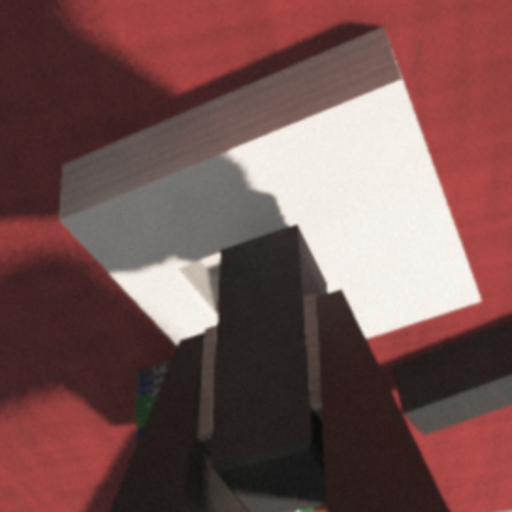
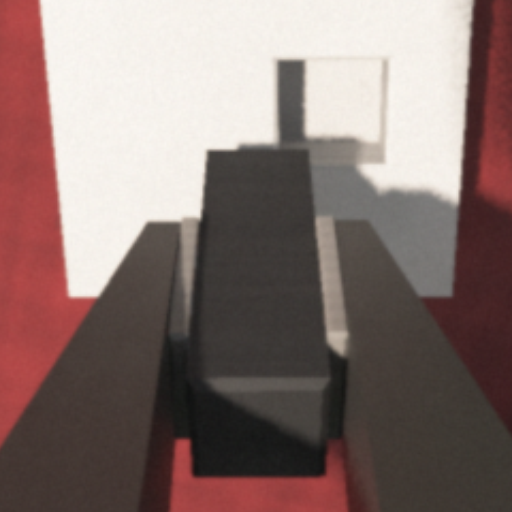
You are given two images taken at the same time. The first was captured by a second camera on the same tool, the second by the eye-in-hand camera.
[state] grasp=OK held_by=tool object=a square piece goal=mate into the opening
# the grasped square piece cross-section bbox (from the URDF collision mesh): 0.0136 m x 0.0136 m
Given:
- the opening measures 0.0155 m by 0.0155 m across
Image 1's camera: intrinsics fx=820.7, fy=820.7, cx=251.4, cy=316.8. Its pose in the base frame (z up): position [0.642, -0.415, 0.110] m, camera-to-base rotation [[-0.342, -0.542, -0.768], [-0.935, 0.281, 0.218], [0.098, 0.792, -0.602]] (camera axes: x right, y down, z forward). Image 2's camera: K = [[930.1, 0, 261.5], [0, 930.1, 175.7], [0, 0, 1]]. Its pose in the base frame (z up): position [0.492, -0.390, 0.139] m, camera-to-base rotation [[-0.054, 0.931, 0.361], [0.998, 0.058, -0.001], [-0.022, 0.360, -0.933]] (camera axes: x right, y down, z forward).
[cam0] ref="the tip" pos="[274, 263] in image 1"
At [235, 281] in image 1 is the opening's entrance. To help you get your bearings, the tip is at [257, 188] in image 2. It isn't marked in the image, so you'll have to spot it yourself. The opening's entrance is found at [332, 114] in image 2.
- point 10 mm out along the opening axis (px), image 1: [240, 324]
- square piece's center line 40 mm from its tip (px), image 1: [280, 457]
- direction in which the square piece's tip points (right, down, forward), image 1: [0.00, -0.69, 0.72]
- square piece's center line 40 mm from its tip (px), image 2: [258, 400]
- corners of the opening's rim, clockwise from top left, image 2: [277, 61], [390, 60], [386, 166], [278, 166]
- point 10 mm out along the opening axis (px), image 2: [336, 137]
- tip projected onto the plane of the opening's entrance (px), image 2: [258, 171]
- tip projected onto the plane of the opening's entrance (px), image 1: [269, 233]
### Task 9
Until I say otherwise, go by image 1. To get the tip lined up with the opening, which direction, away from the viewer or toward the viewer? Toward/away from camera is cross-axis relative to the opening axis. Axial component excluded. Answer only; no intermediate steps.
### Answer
away
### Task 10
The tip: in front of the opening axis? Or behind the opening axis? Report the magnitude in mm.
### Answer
in front, 11.5 mm
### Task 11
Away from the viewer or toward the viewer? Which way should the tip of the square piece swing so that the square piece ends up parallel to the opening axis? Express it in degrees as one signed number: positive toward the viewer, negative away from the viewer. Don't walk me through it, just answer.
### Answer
9.5
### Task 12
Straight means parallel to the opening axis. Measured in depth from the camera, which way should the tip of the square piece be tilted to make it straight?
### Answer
Toward the camera
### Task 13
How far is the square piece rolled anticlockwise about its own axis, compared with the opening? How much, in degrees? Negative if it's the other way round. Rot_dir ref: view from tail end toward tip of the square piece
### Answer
-0.7
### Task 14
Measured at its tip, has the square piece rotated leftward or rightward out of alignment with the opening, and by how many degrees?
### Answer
Rightward, 4.8°
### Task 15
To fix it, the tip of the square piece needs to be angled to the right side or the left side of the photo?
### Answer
It needs to be angled to the left side.
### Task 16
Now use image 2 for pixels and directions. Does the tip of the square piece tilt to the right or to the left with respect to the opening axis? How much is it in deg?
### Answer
left, 1.1 degrees
